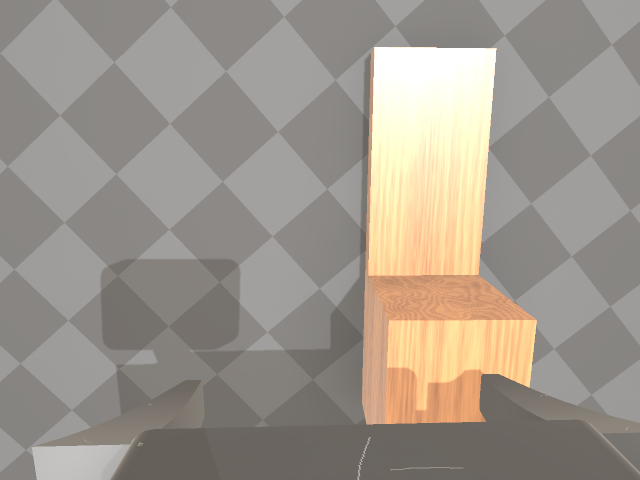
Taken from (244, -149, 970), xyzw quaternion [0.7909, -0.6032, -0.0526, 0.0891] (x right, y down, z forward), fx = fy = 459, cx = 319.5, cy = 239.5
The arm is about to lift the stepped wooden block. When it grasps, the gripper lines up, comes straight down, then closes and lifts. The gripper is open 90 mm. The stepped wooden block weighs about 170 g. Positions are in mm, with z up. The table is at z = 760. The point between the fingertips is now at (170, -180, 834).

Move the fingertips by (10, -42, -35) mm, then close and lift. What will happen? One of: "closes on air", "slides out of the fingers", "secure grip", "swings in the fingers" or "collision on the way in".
secure grip

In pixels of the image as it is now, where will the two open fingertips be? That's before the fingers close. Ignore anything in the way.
(331, 353) and (553, 348)

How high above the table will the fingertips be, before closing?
39 mm

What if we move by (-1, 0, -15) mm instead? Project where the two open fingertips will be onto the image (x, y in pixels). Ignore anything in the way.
(212, 375) and (464, 370)

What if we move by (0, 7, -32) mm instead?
(204, 348) and (433, 343)

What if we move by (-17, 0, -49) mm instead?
(221, 371) and (427, 367)
